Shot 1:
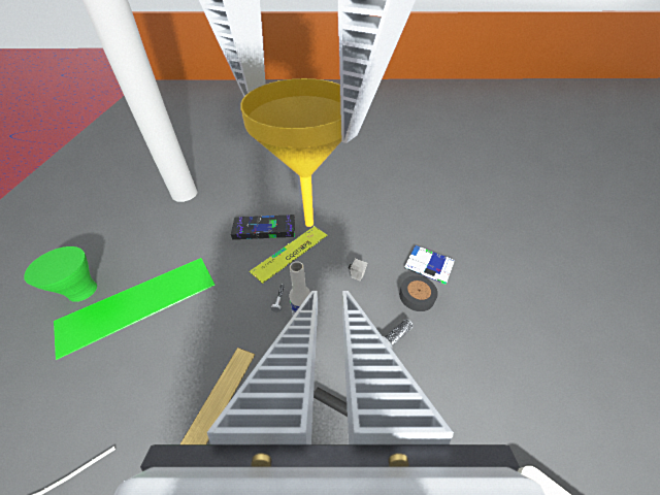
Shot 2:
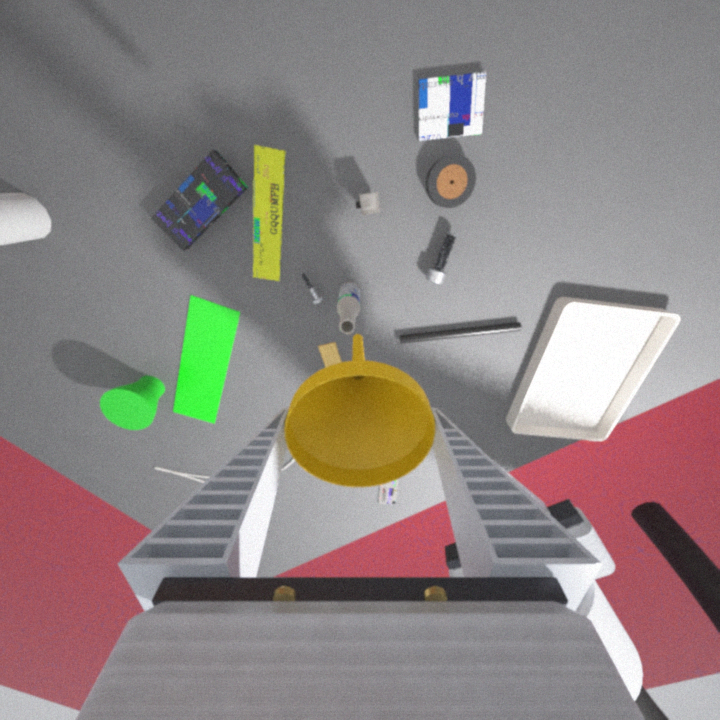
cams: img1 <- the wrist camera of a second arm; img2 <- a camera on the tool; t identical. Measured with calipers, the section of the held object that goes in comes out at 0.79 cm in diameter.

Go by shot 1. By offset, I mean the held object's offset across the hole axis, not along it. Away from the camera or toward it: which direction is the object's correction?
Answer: Toward the camera.
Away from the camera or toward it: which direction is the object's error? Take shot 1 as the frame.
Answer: Away from the camera.
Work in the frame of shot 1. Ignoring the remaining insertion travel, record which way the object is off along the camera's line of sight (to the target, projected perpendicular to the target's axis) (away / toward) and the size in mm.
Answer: Away, 3 mm
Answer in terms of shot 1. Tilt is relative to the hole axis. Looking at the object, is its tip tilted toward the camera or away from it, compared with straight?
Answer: away
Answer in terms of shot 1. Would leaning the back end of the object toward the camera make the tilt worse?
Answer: Yes
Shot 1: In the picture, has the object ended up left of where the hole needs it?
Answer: No
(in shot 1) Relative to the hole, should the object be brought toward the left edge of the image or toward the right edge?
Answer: It should be brought toward the left edge.
